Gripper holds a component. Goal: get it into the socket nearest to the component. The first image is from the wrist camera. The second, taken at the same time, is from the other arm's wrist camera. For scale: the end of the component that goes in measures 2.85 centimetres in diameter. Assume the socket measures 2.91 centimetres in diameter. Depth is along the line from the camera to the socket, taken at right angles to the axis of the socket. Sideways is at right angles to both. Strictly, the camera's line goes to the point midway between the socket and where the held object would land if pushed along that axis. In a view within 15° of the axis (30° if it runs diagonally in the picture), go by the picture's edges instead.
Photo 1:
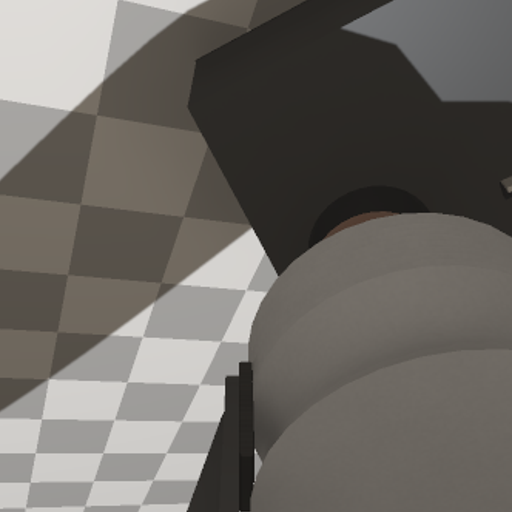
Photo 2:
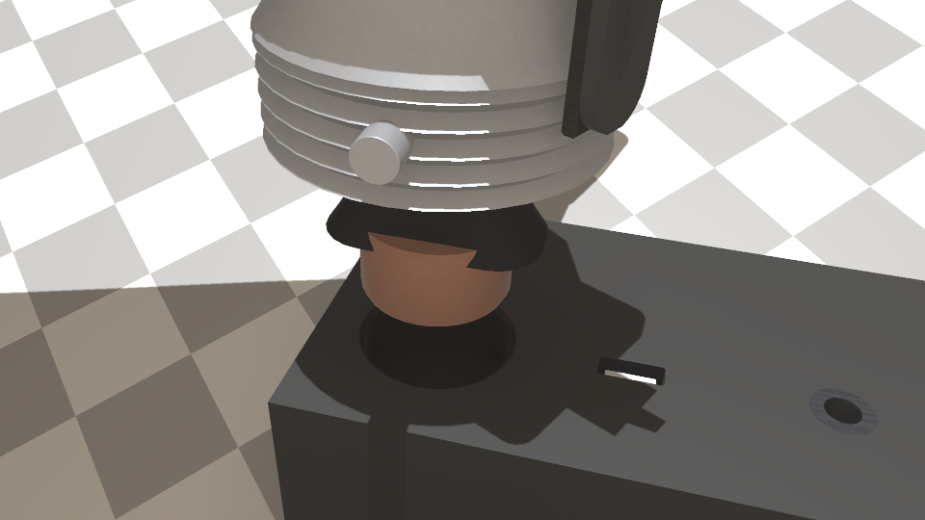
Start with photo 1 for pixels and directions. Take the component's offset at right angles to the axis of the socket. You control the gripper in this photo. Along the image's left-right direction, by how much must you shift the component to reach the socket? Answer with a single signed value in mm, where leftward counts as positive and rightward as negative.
-1.2 mm
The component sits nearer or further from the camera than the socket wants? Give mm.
Nearer, 1.5 mm.
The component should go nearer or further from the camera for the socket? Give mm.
Further, 1.5 mm.
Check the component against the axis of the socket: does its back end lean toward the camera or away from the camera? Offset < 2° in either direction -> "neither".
neither
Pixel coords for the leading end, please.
(372, 266)
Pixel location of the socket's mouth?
(371, 246)
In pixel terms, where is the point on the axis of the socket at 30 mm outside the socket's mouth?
(394, 314)
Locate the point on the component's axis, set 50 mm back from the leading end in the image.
(417, 411)
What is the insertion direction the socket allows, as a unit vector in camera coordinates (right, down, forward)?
[0.00, -0.60, 0.80]
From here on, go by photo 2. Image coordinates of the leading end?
(436, 281)
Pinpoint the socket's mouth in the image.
(438, 333)
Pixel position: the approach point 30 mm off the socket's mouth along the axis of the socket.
(441, 203)
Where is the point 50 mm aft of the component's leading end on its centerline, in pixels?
(442, 22)
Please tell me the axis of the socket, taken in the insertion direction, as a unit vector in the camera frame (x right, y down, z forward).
[-0.04, 0.82, 0.57]
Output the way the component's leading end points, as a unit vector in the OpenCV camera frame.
[-0.04, 0.82, 0.57]
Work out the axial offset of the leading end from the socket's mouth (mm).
11.5 mm
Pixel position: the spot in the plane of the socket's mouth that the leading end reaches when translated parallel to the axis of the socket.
(435, 327)
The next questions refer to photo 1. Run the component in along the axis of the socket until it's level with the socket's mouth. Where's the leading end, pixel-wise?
(365, 242)
